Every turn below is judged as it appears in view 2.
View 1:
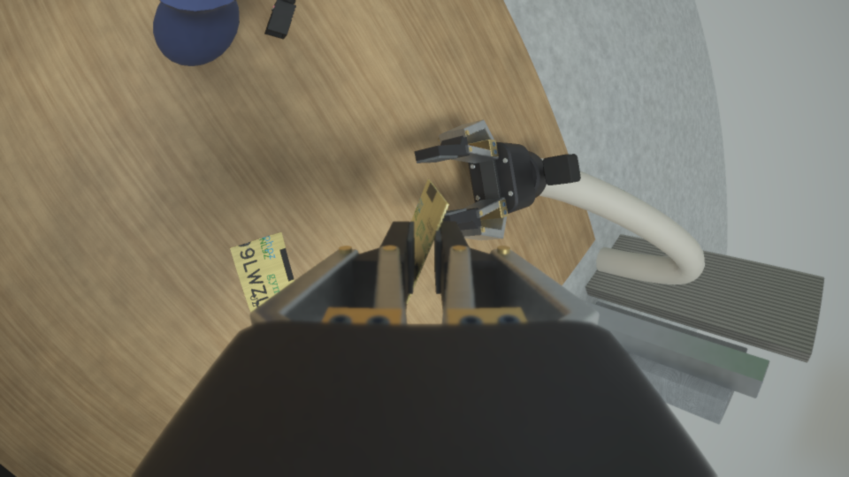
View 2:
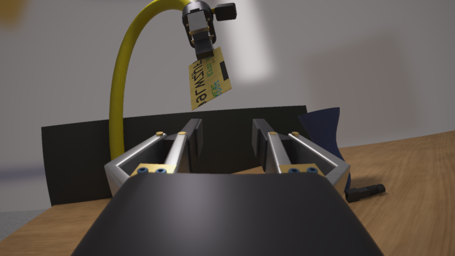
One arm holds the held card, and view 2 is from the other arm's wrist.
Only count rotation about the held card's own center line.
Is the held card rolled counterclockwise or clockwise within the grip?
Counterclockwise
